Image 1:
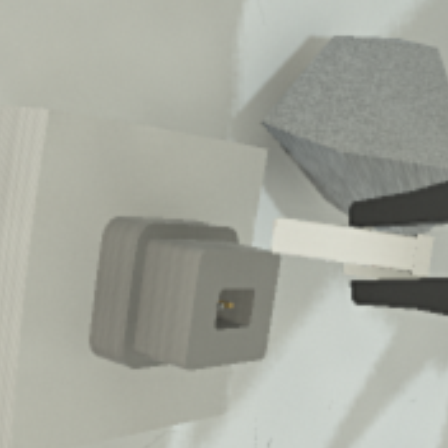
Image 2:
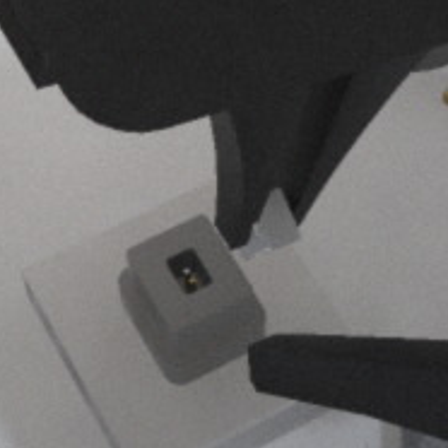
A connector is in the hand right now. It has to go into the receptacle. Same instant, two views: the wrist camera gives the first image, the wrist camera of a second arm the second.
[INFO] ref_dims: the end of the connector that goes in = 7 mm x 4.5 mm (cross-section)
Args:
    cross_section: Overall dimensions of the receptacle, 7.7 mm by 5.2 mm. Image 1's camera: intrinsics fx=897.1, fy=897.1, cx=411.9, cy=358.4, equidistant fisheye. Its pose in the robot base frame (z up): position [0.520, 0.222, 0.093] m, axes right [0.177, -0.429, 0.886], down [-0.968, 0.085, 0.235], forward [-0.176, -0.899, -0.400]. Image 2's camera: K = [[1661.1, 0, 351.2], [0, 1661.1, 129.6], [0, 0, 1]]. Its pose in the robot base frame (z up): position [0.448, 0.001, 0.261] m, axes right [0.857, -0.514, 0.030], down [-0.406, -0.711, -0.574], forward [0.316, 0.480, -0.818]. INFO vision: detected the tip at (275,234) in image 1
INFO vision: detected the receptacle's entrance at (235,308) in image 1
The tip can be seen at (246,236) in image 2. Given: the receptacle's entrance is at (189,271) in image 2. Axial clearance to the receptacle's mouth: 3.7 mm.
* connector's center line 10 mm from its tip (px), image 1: (353,245)
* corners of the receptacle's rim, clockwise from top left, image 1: (220,289), (255,288), (249,326), (214,330)
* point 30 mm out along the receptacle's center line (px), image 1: (444,363)
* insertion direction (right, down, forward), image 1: [-0.89, -0.23, 0.40]
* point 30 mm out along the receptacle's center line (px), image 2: (178,169)
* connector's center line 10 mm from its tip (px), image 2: (261,228)
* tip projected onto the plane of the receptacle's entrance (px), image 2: (247,248)
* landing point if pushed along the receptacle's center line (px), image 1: (252,229)

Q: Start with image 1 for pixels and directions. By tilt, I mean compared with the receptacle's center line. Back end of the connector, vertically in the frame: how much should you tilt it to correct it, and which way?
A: 5°, down

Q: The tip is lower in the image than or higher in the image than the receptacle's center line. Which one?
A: higher

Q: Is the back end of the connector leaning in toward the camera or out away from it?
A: away

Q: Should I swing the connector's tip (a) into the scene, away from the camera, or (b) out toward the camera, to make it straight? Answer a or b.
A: a

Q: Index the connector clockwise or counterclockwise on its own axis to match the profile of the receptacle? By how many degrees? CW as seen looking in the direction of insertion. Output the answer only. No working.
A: 3° counterclockwise

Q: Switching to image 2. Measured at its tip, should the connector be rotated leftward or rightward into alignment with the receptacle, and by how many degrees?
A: Rightward, 13°

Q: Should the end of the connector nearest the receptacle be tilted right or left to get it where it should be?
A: right
